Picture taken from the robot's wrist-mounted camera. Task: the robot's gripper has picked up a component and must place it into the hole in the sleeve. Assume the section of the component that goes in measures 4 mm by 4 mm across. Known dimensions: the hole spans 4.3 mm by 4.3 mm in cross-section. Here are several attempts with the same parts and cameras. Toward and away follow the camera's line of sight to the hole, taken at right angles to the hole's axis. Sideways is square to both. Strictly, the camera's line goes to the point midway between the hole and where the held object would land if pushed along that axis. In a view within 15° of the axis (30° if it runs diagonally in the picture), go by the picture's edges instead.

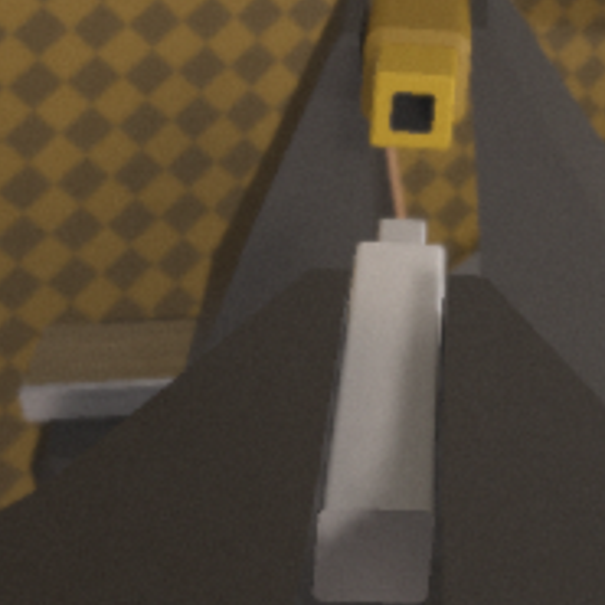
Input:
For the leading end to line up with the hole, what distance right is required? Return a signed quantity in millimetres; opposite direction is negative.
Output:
0.0

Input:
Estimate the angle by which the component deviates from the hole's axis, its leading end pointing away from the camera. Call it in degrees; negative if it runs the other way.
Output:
0

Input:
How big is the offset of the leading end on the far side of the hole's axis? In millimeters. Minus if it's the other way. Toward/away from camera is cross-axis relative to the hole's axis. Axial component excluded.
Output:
0.0

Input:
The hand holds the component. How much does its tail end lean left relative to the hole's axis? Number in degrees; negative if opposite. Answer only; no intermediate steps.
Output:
0

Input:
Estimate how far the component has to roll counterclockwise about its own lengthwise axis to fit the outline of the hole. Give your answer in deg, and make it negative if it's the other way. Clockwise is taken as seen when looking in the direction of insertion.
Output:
0

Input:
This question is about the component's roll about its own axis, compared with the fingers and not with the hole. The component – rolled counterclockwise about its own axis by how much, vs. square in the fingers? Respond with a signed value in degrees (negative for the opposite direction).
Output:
0
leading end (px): (401, 239)
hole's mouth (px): (412, 113)
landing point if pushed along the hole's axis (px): (412, 113)

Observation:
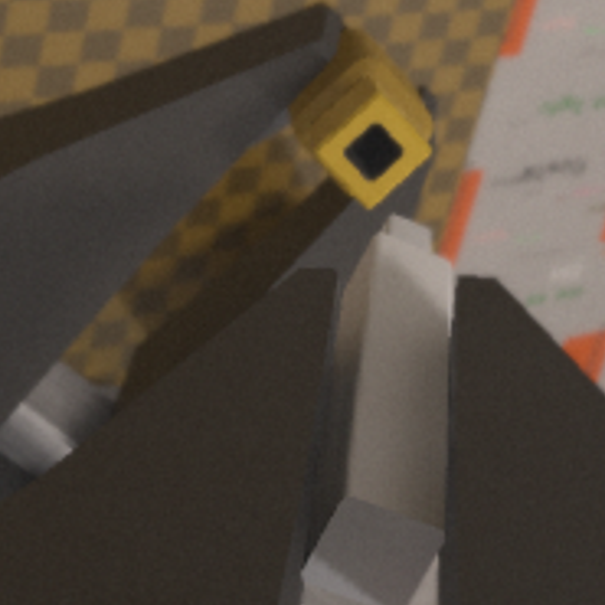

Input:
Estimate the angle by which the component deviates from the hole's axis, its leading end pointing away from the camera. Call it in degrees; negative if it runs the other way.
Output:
-6

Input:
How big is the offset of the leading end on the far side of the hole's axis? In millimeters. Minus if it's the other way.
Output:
+3.4

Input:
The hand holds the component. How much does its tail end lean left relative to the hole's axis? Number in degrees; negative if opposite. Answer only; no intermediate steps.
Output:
+13

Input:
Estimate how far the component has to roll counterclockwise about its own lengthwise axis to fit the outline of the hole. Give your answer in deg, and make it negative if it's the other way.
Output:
-24

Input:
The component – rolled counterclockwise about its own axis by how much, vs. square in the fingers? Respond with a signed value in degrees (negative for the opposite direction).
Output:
-21
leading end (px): (401, 239)
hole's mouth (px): (373, 152)
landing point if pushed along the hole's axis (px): (381, 186)

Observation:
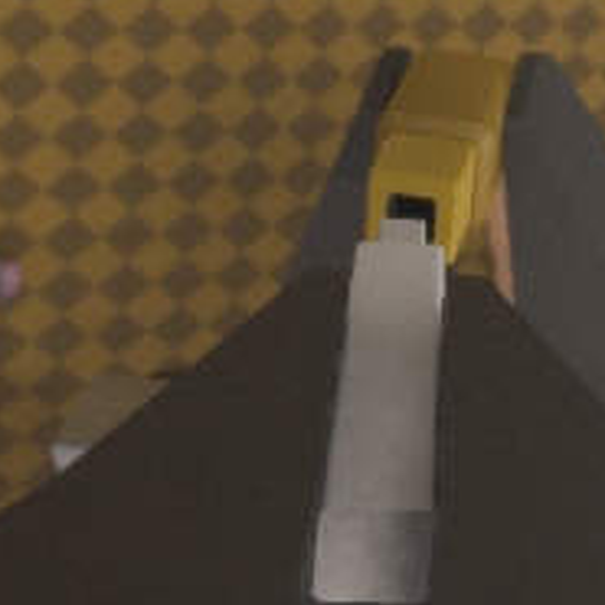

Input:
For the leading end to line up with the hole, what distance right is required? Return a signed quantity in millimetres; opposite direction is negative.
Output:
0.0

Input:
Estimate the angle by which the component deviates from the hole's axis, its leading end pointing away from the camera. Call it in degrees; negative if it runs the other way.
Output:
+5

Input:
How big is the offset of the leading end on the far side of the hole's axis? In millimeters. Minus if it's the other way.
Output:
+0.1

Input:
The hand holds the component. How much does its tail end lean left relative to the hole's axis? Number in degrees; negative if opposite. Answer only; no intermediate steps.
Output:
-10

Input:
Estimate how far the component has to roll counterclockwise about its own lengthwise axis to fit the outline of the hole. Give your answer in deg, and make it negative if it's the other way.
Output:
0

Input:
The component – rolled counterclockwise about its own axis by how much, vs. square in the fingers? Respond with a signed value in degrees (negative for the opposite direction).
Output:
0
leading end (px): (401, 239)
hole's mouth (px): (410, 218)
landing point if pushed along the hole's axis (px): (410, 219)

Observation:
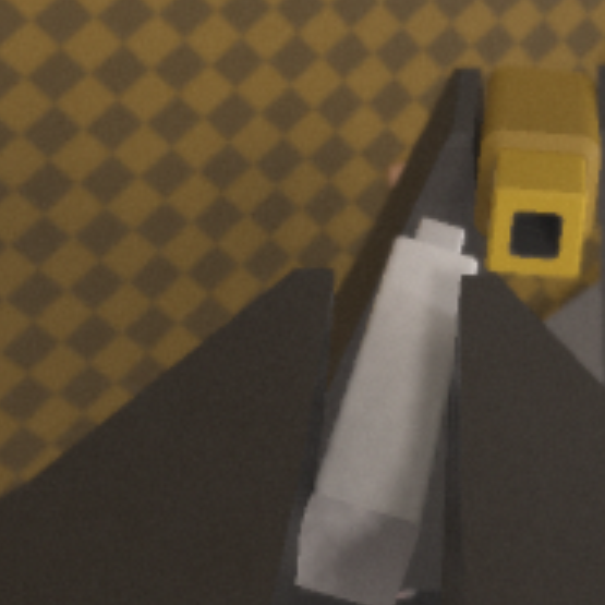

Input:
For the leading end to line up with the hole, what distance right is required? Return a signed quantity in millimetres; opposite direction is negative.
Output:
+8.6

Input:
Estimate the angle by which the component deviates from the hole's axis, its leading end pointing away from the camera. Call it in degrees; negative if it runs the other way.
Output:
0

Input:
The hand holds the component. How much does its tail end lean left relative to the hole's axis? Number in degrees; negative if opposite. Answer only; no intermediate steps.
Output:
+4

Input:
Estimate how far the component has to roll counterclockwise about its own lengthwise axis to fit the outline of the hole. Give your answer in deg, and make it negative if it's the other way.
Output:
+12

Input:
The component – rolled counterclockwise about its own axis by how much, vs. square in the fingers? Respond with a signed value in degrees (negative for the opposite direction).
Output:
-12
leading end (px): (437, 242)
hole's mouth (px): (536, 235)
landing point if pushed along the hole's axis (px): (439, 230)

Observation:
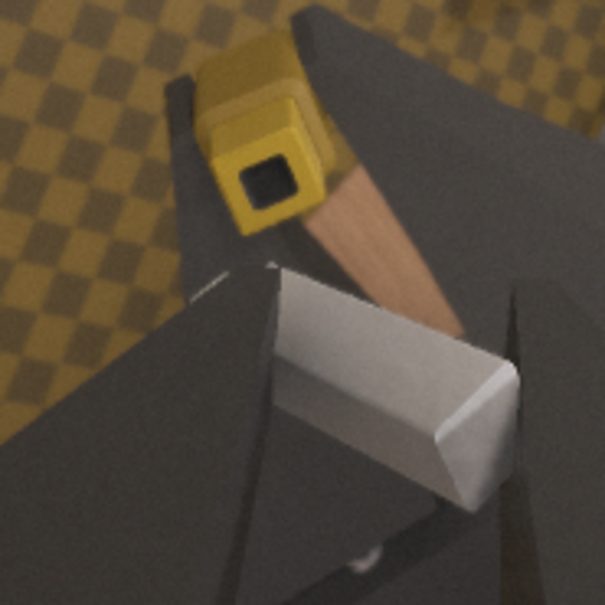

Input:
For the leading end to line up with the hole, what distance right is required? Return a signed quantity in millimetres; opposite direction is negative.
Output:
+4.9

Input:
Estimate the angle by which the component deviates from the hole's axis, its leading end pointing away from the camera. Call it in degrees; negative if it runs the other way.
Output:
+11

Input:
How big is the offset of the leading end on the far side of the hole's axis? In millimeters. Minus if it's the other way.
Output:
+4.8

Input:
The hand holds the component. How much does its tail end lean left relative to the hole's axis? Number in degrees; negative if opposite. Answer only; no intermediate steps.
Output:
-28

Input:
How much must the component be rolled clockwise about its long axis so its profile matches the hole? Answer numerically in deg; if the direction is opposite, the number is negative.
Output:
+2

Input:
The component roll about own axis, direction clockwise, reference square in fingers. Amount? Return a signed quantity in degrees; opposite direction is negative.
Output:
-33
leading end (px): (216, 304)
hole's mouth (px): (268, 182)
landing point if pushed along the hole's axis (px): (216, 237)

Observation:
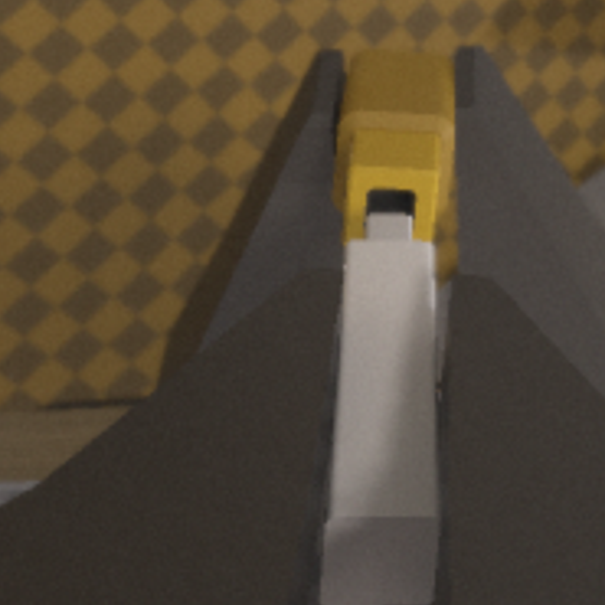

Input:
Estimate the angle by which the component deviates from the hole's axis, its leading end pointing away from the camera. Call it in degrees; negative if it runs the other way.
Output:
-1

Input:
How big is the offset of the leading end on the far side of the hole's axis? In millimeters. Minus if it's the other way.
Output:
-2.3

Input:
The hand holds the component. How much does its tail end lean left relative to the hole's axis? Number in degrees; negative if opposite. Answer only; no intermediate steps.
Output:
-2

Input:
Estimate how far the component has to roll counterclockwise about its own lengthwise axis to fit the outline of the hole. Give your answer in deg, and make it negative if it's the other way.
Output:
-1

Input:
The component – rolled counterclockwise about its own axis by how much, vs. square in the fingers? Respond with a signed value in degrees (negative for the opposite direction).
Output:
0
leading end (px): (388, 234)
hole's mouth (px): (390, 211)
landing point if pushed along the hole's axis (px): (391, 188)

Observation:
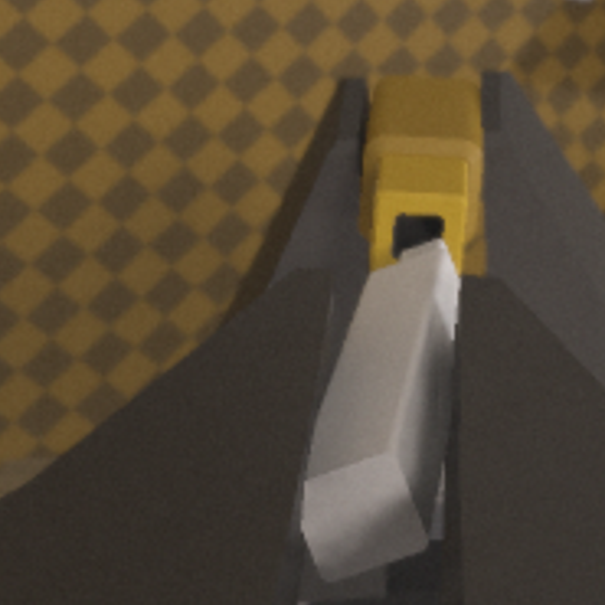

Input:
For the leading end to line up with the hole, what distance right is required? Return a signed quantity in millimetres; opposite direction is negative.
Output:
-1.1

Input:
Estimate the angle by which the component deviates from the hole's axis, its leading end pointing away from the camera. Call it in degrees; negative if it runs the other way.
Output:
+6

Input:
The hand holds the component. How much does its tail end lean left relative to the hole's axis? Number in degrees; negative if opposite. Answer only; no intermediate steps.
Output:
+6

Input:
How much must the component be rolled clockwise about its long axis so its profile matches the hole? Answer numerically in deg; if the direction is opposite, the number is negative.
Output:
+26

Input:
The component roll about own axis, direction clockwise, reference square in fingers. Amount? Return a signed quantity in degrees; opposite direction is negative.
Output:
-25
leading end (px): (429, 265)
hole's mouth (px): (417, 237)
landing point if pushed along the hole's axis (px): (430, 237)

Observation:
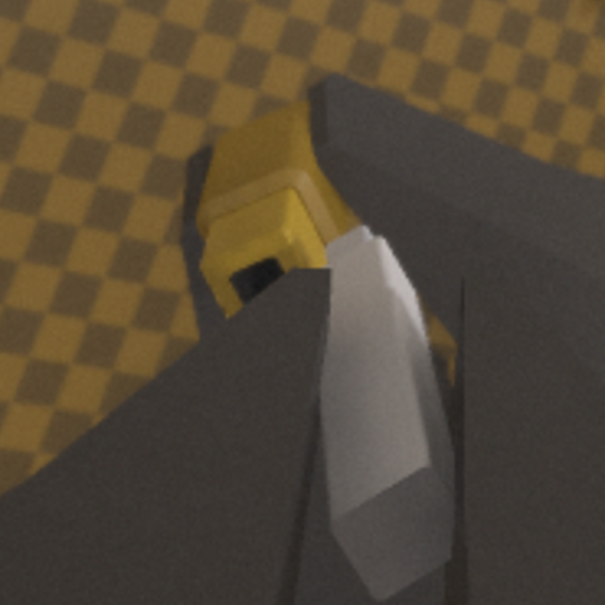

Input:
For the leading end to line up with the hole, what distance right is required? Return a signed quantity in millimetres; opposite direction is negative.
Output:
-7.5

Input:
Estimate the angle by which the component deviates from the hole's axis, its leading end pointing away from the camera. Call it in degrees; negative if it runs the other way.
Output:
+4

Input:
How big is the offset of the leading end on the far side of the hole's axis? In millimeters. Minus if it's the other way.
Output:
-4.7

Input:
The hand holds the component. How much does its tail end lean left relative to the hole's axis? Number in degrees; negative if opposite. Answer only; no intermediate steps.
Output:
-6

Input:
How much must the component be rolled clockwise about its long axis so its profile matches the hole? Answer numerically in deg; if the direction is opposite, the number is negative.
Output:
+3

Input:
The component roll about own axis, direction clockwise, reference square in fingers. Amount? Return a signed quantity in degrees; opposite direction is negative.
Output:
-32
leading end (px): (354, 251)
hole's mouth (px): (262, 285)
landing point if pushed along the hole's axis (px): (355, 242)
